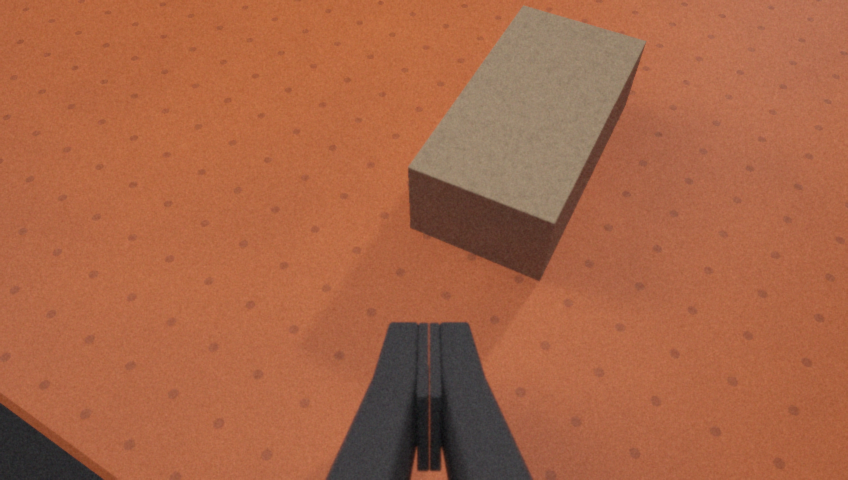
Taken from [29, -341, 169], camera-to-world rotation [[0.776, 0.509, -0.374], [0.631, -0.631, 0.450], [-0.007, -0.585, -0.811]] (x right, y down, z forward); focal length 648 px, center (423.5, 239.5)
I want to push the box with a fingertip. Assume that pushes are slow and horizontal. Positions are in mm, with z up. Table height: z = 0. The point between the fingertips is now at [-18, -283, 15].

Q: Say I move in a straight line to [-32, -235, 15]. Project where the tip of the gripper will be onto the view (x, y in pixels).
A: [494, 214]

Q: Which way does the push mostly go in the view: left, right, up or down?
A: up

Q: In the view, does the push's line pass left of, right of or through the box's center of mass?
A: Through it

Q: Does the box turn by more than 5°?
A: No
